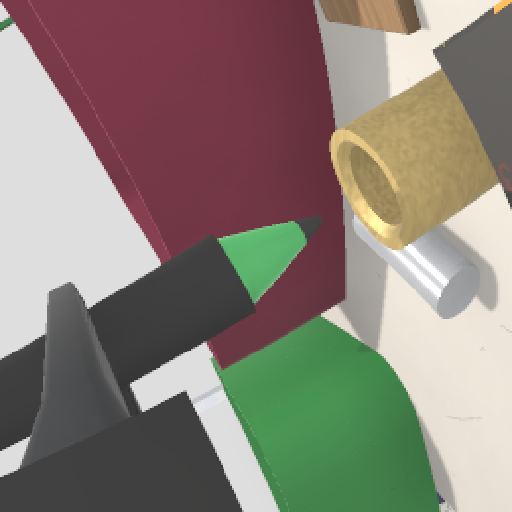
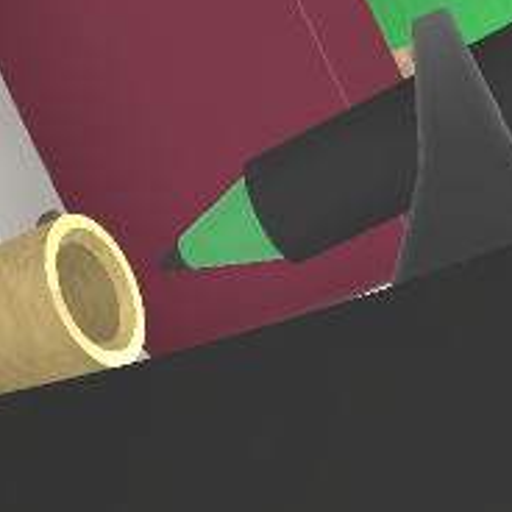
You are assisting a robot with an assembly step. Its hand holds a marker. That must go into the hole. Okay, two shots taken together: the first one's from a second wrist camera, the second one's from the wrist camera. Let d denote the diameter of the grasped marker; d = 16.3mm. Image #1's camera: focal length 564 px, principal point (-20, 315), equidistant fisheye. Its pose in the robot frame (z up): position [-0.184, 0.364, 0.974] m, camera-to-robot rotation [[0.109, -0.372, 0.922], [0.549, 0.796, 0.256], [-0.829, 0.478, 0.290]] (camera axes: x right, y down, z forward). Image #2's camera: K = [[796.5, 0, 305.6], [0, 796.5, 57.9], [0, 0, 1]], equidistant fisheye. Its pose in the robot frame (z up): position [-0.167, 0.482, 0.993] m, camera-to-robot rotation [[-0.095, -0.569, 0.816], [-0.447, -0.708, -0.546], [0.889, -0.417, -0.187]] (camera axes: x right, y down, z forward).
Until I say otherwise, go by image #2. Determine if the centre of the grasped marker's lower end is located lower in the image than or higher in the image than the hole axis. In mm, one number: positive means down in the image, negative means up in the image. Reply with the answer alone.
0.1
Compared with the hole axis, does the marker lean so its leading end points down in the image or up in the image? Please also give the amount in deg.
down, 3°
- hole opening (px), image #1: (368, 190)
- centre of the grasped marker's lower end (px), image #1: (320, 219)
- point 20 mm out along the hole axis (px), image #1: (285, 240)
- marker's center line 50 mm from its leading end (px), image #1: (95, 353)
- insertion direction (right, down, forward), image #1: [0.83, -0.48, -0.29]
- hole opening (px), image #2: (97, 289)
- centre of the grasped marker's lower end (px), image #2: (160, 265)
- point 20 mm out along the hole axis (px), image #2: (207, 246)
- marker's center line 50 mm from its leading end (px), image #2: (467, 113)
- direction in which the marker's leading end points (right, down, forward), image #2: [-0.87, 0.47, 0.18]
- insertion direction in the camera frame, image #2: [-0.89, 0.42, 0.19]
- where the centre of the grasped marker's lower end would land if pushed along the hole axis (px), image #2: (98, 290)
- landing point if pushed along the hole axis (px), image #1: (368, 190)
